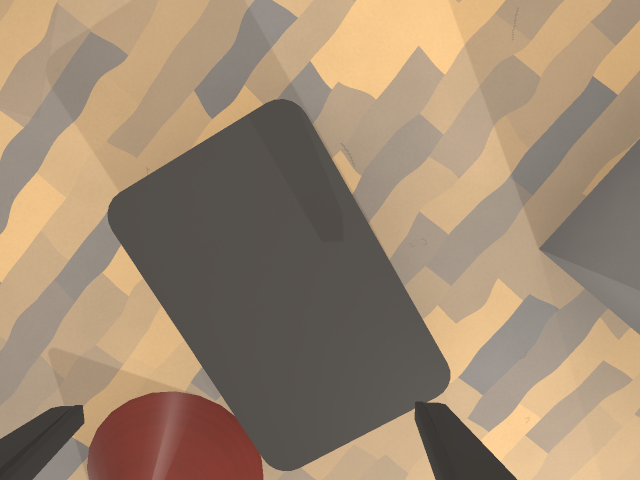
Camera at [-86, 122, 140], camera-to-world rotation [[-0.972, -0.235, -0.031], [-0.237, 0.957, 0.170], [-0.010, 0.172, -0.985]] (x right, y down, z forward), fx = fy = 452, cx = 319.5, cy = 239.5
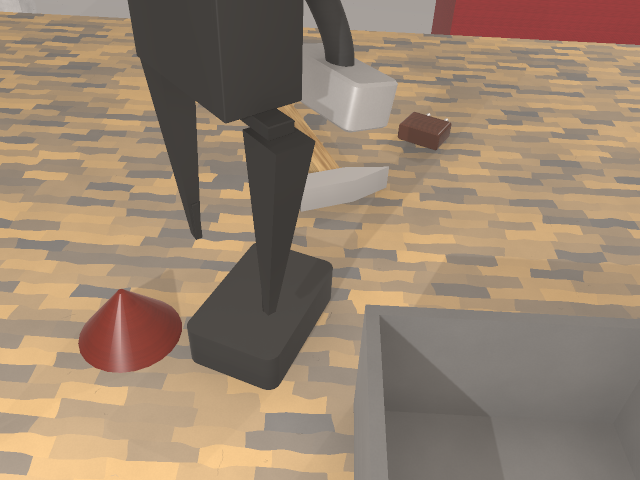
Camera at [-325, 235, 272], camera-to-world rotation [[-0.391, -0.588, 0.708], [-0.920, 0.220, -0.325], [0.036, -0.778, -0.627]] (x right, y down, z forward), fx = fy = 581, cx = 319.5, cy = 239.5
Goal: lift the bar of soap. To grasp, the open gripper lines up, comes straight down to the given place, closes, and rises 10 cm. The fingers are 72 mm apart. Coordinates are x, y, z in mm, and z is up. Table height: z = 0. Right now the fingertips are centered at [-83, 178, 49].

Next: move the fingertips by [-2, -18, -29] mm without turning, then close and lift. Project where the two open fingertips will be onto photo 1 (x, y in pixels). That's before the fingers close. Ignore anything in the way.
[155, 298] and [418, 295]

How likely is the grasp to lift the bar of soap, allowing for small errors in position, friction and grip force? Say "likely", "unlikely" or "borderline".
likely
